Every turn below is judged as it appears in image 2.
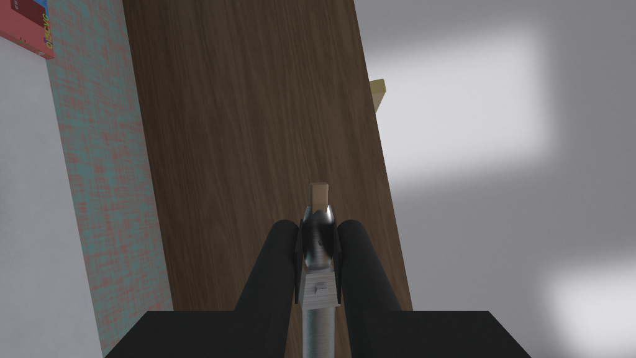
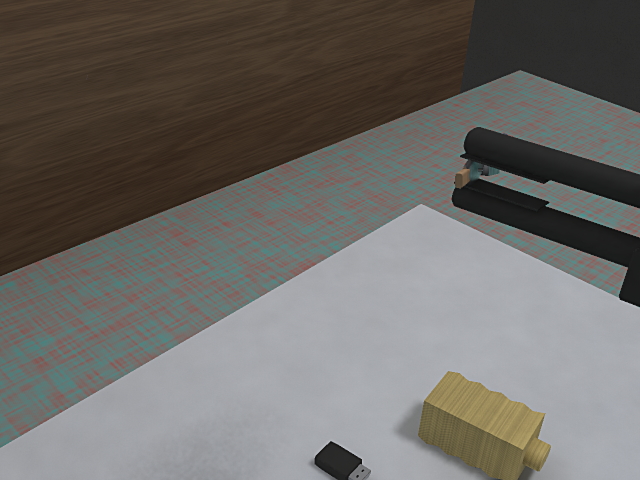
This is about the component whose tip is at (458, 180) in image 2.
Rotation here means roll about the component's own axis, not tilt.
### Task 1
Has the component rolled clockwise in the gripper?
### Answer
no
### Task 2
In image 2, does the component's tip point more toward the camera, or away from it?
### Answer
toward
